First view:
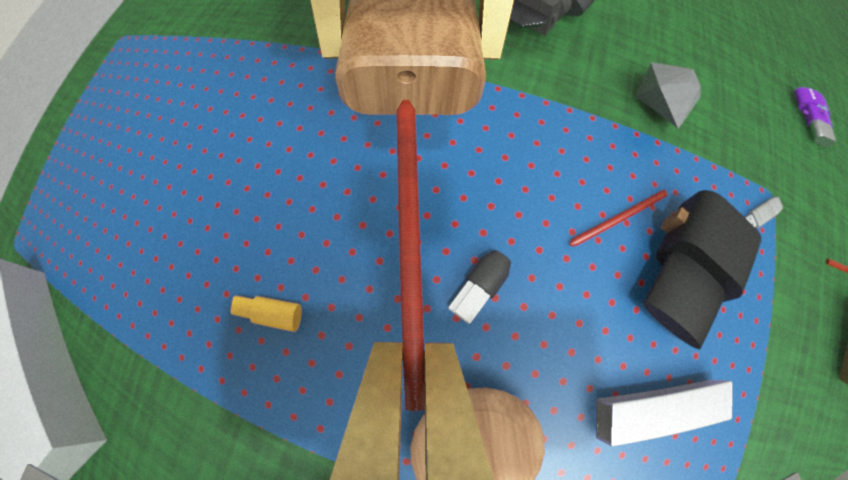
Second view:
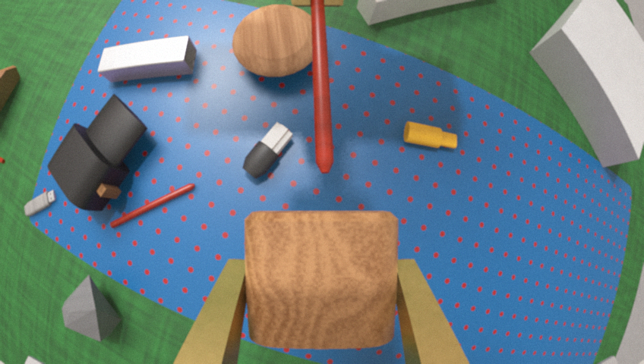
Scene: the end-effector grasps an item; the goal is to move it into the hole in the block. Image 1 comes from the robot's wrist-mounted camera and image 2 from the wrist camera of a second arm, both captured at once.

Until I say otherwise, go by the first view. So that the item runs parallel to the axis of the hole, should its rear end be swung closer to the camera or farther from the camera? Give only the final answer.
Closer
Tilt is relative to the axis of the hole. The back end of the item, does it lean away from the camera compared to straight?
Yes
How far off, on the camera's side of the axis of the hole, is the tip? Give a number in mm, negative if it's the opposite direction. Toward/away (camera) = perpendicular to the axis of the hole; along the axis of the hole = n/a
+2.0
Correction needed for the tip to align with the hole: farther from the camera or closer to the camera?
Farther
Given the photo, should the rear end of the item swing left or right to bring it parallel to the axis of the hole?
Left
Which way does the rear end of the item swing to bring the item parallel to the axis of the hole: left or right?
Left
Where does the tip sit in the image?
[405, 101]
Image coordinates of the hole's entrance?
[406, 77]
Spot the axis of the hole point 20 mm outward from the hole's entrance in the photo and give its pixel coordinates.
[404, 142]
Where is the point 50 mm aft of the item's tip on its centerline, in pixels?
[412, 323]
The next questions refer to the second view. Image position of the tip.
[325, 172]
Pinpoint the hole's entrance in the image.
[325, 212]
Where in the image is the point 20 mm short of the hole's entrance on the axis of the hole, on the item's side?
[325, 132]
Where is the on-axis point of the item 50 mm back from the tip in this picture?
[318, 16]
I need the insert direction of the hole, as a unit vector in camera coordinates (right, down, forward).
[0.00, 1.00, -0.08]
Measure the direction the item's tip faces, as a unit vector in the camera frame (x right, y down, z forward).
[0.04, 0.97, -0.22]
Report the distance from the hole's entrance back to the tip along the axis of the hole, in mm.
9.6 mm
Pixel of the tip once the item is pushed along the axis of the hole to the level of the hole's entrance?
[325, 213]
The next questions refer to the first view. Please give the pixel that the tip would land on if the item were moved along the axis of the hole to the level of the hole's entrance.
[406, 71]
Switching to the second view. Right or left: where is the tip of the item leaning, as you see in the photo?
right
